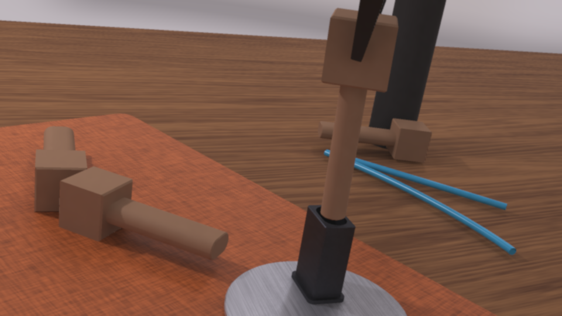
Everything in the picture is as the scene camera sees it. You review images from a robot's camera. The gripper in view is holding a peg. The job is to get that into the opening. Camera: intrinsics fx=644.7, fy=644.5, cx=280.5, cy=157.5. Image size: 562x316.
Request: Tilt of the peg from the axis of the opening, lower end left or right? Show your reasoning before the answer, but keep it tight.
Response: Lower end at (333, 211)
50 mm back along its center line: (348, 119)
If it were straight, that would be at (351, 119)
The difference has a component of 3.2 px left
At about 2.07 px/mm, that's 3.2 / 2.07 = 1.5 mm
Its top leans asin(1.5 / 50) = 2° that way, so its lower end points right
=> Right
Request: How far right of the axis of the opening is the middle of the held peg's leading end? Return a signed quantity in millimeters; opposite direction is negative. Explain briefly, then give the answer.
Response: Lower end at (333, 211), opening at (331, 215)
Gap along the axis ≈ 6.1 mm
Pushed straight in, it lands at (331, 222)
Its miss has a component of 1.4 px right
Scale that way ≈ 1.93 px/mm
Offset = 1.4 / 1.93 = 0.7 mm
=> 0.7
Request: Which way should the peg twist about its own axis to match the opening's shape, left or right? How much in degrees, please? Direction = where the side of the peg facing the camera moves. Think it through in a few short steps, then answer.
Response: Across its lower end, its midline runs from (322, 209) to (344, 213)
Matched to the opening, that would run from (323, 211) to (343, 210)
So it's rolled about 28° left
=> Right, 28°
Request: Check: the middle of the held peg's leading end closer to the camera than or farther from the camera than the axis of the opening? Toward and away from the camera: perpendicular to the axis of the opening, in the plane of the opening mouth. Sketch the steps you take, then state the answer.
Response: Lower end at (333, 211), opening at (331, 215)
Gap along the axis ≈ 6.1 mm
Pushed straight in, it lands at (331, 222)
Its miss has a component of 6.2 px closer to the camera
Scale that way ≈ 0.81 px/mm
Offset = 6.2 / 0.81 = 7.7 mm
=> Closer
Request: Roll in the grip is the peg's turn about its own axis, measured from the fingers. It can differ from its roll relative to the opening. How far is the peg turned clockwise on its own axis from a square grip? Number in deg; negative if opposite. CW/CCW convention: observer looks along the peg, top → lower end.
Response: -5
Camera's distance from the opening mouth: 34.2 cm
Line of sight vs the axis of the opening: 65°
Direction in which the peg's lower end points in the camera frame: [-0.12, 0.93, 0.36]
